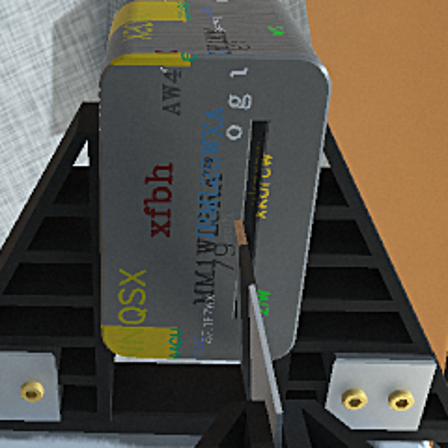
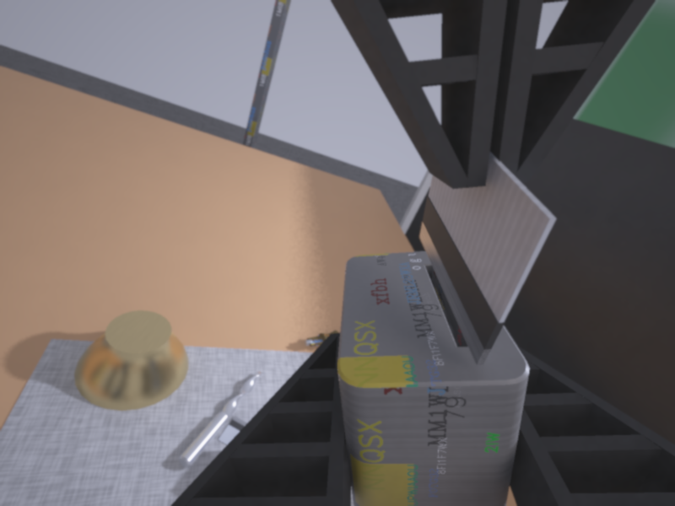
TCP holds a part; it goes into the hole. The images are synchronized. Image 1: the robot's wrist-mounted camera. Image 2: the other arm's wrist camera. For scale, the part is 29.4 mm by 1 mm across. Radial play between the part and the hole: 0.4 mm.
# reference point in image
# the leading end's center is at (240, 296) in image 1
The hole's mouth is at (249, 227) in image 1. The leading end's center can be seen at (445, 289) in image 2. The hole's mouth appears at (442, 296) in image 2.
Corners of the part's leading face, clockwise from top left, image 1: (233, 221), (242, 220), (246, 356), (239, 357)
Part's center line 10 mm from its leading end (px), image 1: (253, 359)
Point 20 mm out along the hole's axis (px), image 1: (267, 312)
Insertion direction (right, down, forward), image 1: [0.05, -0.49, 0.87]
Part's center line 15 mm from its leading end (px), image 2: (466, 220)
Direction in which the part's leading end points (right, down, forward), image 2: [0.01, 0.75, 0.66]
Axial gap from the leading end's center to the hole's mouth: 5.9 mm
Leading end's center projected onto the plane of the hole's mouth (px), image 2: (444, 317)
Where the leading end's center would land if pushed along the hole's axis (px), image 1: (236, 272)

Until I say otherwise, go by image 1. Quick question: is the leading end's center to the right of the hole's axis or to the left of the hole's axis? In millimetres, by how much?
2.9 mm left

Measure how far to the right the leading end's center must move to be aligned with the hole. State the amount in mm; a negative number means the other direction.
2.9

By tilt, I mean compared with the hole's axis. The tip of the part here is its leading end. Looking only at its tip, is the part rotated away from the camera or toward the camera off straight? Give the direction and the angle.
Toward the camera, 18.5°

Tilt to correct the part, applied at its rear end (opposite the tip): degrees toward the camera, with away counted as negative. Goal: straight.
18.5°

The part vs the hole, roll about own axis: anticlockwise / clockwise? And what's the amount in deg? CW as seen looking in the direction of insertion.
8.1 deg anticlockwise

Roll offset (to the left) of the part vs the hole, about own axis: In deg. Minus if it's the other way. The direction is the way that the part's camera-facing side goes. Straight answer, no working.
8.1

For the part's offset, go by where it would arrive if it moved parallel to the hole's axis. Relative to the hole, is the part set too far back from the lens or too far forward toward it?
Too far back from the lens, 6.7 mm.

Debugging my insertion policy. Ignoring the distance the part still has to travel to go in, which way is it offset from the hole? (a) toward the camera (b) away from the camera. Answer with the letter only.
b

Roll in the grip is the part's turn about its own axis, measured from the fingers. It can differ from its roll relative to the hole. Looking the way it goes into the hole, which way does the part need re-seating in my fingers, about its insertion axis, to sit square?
Clockwise

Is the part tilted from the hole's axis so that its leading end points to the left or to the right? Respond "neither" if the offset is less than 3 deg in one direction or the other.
neither
